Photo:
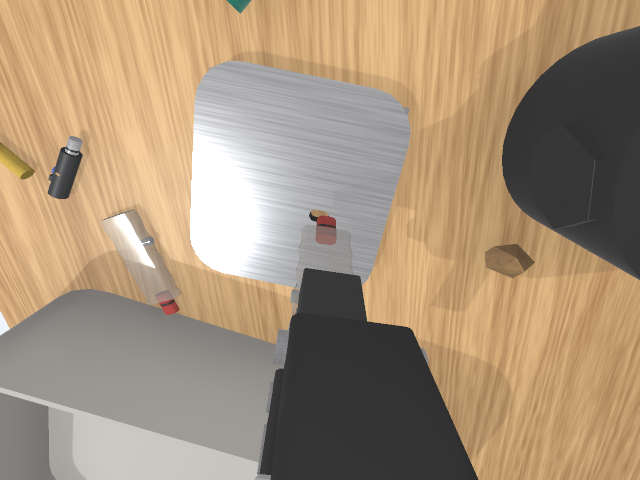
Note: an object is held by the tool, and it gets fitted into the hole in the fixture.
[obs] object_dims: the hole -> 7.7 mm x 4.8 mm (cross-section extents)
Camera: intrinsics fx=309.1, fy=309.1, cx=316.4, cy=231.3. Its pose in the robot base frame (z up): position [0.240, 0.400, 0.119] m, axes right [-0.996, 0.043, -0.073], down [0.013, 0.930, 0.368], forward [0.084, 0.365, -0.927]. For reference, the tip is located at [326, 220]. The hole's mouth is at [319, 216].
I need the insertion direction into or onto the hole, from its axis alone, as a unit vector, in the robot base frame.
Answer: [0.00, 0.00, -1.00]

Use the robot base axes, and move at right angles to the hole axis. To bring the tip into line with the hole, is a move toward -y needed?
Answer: No

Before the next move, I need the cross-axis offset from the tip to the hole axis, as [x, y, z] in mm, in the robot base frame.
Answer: [3.2, 1.5, 0.0]

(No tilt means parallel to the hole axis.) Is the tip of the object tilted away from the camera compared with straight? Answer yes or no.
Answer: no

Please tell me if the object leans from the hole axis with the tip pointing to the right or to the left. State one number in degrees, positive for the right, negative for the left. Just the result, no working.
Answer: -4

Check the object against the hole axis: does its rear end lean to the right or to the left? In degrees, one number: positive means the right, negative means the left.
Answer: 4

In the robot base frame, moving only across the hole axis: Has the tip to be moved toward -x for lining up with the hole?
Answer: No

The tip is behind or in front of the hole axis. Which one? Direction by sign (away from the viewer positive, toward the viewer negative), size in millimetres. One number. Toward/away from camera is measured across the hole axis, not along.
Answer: -2

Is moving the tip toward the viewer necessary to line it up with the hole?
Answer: No

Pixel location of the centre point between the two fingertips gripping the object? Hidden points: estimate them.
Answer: [323, 304]

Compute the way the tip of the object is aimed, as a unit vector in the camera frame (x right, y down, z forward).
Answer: [0.04, -0.61, 0.79]

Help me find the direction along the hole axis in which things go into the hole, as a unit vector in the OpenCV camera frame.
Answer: [0.07, -0.37, 0.93]

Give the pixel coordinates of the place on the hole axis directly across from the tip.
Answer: [317, 224]

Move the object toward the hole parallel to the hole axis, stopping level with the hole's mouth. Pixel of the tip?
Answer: [327, 212]

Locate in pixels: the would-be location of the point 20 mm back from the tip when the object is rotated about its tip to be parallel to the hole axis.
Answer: [323, 243]
